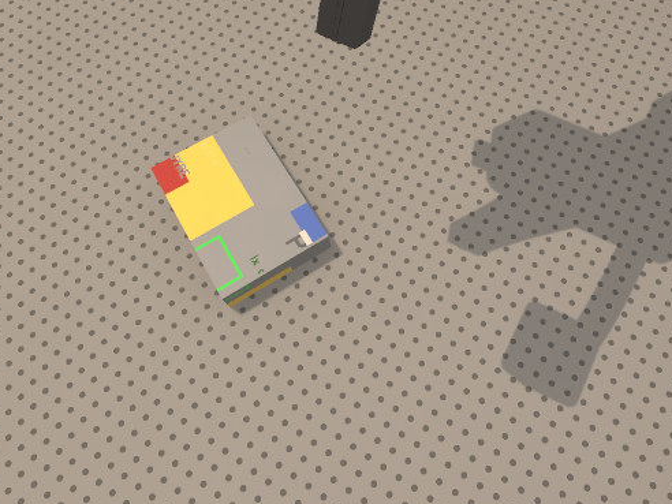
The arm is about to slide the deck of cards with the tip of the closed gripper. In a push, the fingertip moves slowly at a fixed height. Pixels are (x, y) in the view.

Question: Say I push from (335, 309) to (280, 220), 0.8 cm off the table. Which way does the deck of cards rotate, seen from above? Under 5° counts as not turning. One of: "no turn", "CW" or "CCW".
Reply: CCW
